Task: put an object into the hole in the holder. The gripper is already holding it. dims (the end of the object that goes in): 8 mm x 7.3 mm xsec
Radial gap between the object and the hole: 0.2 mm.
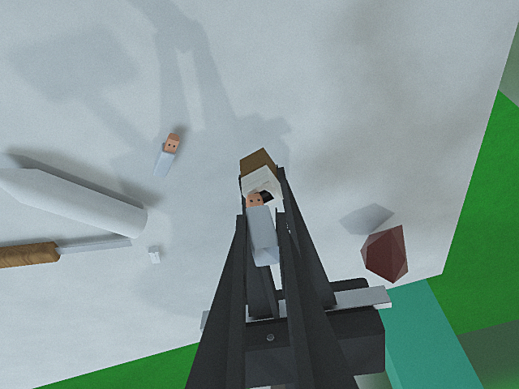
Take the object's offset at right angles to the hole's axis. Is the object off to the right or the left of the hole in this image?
The left
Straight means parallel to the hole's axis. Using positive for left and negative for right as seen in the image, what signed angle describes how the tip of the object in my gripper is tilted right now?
4°
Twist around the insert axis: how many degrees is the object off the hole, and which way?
28°, clockwise
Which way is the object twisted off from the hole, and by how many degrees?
Clockwise, 28°
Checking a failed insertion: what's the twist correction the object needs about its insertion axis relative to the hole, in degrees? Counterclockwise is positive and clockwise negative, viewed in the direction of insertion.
28°
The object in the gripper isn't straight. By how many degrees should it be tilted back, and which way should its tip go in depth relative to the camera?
4°, tip toward the camera
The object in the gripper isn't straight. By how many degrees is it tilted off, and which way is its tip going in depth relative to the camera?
4°, tip away from the camera
